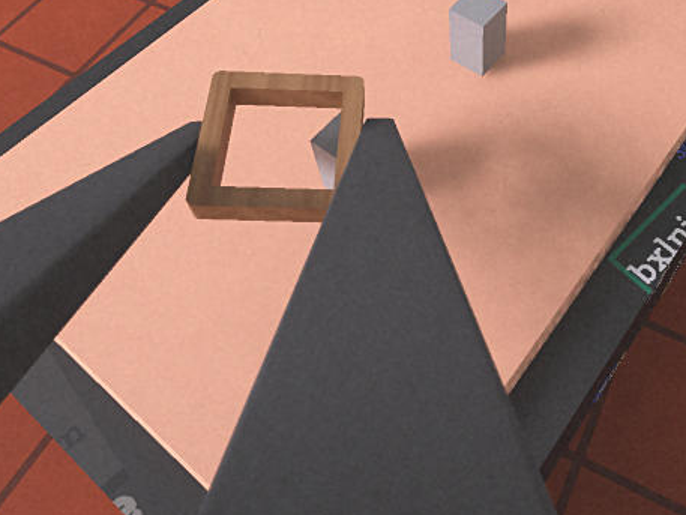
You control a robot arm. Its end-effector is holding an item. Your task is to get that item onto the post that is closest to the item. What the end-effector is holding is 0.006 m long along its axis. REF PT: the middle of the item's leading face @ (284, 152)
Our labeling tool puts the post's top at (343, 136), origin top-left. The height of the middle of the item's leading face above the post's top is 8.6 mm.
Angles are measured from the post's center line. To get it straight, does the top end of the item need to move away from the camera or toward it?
Away

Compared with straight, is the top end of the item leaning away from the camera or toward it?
Toward

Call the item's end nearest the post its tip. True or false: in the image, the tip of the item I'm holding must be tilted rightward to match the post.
True

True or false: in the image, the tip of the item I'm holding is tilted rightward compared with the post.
False

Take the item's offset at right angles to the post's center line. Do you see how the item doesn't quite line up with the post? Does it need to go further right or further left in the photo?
It needs to go further right.

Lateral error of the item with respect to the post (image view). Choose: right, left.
Left

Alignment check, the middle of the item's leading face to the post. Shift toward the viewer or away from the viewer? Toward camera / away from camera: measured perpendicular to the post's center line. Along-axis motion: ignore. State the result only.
away
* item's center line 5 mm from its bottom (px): (280, 138)
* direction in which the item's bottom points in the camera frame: [-0.07, 0.54, 0.84]
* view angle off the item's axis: 32°
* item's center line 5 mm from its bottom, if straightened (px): (278, 137)
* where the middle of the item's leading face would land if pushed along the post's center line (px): (293, 177)
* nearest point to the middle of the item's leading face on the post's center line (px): (337, 111)
